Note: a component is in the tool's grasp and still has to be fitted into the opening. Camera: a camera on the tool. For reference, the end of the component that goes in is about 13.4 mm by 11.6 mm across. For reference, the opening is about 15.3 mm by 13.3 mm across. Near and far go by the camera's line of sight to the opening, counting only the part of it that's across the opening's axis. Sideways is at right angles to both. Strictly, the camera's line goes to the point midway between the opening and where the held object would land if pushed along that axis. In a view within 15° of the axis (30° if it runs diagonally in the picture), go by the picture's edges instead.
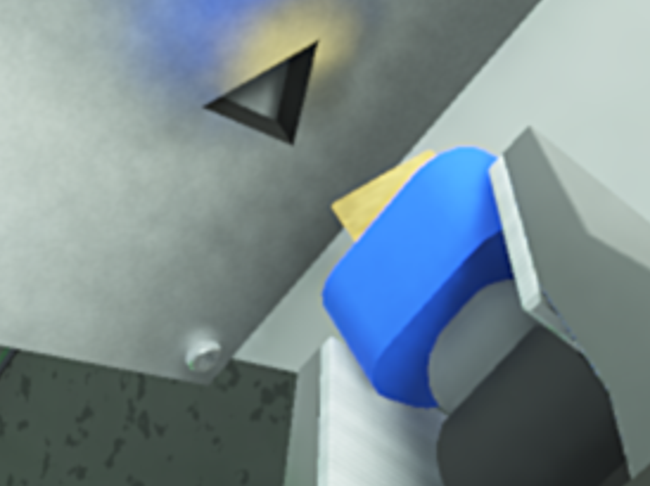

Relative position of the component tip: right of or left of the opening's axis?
Right

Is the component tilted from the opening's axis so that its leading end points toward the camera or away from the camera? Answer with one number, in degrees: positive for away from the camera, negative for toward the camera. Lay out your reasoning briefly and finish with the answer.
Leading end at (388,197)
30 mm back along its center line: (515,372)
If it were straight, that would be at (520,381)
The difference has a component of 10.2 px toward the camera
At about 4.38 px/mm, that's 10.2 / 4.38 = 2.3 mm
Its tail end leans asin(2.3 / 30) = 4° that way, so its leading end points away from the camera
Answer: 4

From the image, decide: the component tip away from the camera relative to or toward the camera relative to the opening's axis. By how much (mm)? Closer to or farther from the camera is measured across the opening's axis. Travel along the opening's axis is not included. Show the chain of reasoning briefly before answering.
Leading end at (388,197), opening at (272,98)
Gap along the axis ≈ 11.3 mm
Pushed straight in, it lands at (345,137)
Its miss has a component of 74.3 px away from the camera
Scale that way ≈ 5.73 px/mm
Offset = 74.3 / 5.73 = 13.0 mm
Answer: Away, 13.0 mm
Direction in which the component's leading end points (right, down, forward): [-0.42, -0.68, 0.60]
